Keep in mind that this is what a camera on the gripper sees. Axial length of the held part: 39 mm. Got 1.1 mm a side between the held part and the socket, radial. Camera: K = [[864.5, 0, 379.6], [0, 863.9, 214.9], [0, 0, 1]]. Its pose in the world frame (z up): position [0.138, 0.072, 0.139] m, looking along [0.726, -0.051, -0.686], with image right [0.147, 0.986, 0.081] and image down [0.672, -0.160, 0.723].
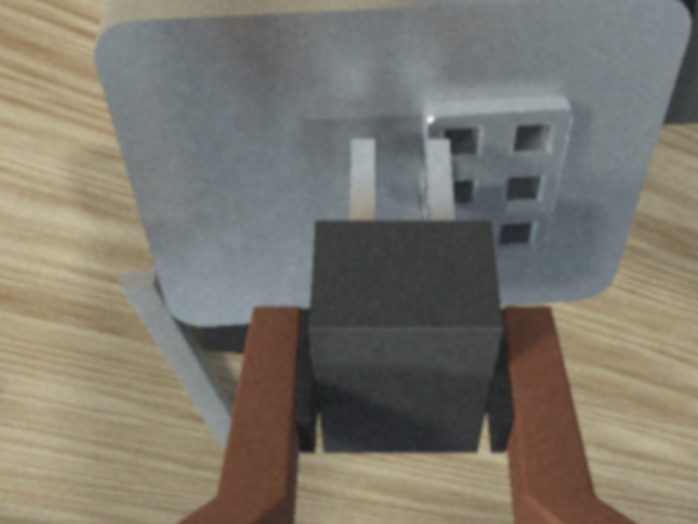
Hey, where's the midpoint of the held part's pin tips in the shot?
[399, 196]

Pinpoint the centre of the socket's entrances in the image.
[490, 193]

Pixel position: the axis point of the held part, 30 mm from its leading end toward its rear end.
[401, 345]

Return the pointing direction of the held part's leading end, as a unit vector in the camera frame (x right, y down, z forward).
[0.00, -0.77, 0.64]

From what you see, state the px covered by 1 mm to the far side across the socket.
3.9

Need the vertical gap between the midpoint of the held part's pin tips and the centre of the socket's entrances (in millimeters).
1.6 mm

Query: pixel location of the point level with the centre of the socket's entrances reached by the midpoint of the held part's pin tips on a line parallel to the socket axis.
[398, 189]

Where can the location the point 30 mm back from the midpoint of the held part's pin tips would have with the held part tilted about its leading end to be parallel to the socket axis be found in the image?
[418, 338]

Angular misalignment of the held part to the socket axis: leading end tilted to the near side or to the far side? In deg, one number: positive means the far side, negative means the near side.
-3

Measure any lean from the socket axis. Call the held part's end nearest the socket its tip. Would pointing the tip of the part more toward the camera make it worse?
Yes

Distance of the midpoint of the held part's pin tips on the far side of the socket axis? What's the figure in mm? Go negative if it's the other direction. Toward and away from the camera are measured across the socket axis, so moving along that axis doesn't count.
-5.3

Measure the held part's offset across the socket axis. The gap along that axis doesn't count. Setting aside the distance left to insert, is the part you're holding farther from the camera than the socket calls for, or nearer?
Nearer

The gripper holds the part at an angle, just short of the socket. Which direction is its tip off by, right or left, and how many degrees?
Right, 5 degrees

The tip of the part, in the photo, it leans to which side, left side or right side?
right

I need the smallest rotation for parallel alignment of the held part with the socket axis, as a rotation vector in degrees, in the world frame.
[-5, -3, 0]

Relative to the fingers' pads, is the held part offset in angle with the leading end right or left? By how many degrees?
0°

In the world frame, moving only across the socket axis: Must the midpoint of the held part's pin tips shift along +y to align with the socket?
yes

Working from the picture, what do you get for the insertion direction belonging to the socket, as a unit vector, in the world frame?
[0.00, 0.00, -1.00]

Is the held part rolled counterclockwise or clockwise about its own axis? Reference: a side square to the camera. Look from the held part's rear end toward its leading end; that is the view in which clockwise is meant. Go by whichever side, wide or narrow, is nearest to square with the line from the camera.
clockwise

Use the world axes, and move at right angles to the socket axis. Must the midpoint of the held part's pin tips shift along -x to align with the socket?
no

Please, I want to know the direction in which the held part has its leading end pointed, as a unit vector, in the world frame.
[-0.05, 0.09, -0.99]

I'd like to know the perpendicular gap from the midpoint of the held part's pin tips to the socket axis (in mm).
16.7 mm
